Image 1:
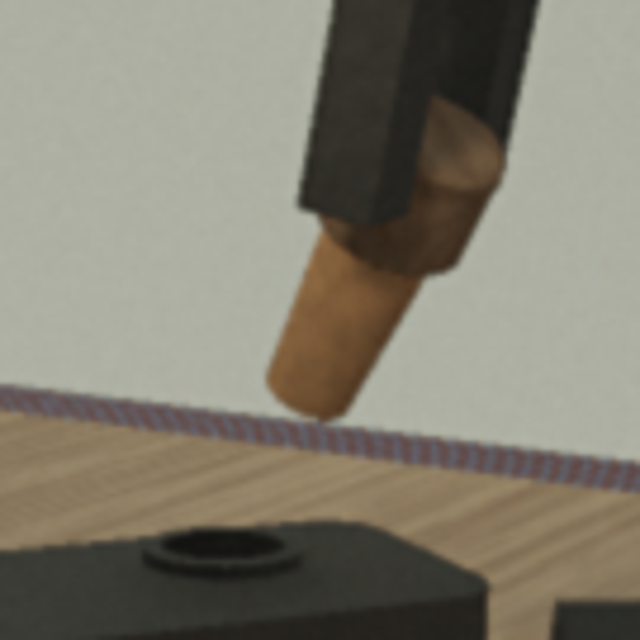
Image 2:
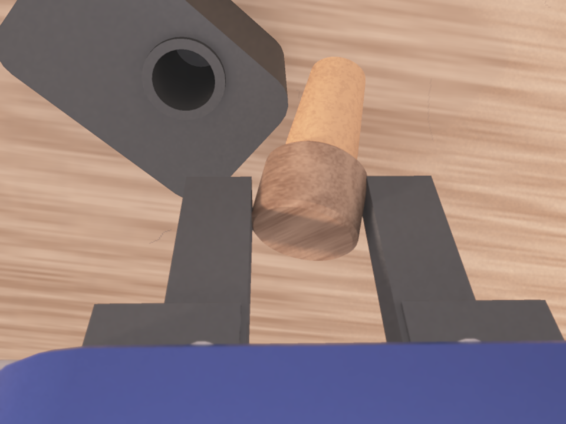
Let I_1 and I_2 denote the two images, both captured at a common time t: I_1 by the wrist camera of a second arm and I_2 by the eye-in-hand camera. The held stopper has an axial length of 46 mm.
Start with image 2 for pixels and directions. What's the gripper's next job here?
Tilt the held stopper's tail end 11° to the right and 30° toward the viewer, pivoting on its tip. Shift the held stopper 39 mm to the left and 7 mm away from the viewer. Then slide it straight in.
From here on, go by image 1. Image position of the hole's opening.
(223, 544)
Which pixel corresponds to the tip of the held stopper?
(307, 391)
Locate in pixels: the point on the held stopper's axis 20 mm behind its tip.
(359, 283)
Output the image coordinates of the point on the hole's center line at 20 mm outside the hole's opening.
(224, 398)
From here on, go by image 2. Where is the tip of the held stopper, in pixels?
(337, 77)
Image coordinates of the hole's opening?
(183, 80)
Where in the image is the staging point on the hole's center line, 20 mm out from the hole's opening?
(173, 105)
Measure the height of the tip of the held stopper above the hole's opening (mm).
14
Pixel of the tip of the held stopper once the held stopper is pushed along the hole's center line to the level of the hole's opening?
(332, 62)
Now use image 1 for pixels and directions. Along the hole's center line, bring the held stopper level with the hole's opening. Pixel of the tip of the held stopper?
(306, 484)
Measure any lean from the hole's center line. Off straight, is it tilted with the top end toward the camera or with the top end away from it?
Top toward
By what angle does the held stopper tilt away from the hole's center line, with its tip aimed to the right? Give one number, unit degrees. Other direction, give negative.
-20
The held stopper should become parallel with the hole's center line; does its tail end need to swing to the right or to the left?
Left
